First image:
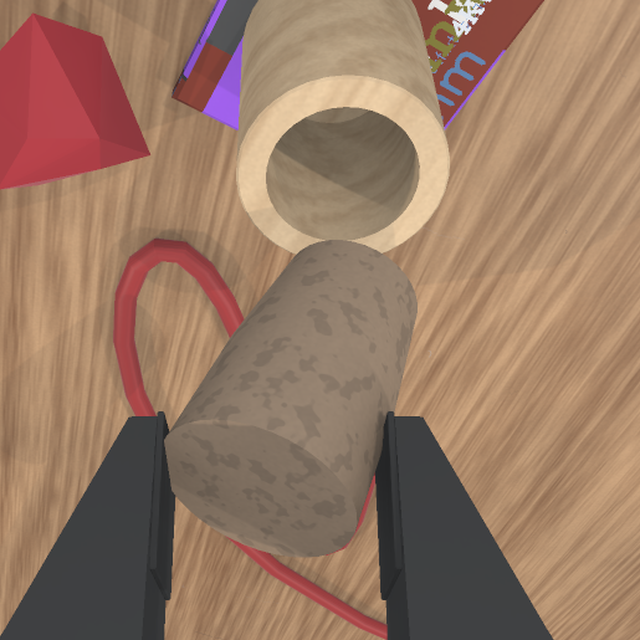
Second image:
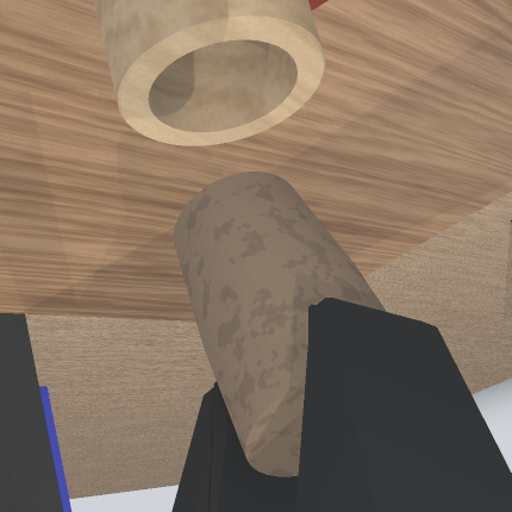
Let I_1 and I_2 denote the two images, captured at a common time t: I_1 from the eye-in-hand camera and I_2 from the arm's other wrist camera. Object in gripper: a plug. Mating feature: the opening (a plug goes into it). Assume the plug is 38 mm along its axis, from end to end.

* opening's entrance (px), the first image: (342, 178)
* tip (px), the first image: (350, 297)
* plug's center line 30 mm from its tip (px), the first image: (279, 444)
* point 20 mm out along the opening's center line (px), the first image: (348, 255)
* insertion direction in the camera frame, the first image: [0.00, -0.77, 0.64]
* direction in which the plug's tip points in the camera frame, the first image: [0.35, -0.73, 0.58]
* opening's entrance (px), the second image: (224, 89)
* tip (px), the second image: (237, 224)
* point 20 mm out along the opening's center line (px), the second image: (253, 197)
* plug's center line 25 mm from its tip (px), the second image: (299, 344)
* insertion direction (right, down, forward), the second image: [-0.26, -0.94, 0.24]
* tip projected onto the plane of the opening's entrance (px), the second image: (201, 88)
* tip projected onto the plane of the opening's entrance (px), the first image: (342, 199)
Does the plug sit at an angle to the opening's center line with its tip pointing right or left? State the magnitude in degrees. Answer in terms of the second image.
left, 10°
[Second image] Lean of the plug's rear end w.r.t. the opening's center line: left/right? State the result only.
right
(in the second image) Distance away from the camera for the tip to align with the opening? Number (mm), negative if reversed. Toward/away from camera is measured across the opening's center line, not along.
+2
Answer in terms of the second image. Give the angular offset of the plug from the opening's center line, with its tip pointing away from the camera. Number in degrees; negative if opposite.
+18
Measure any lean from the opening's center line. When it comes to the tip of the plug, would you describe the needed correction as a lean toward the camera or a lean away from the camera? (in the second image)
Toward
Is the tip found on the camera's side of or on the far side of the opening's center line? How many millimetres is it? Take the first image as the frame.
far side, 4 mm
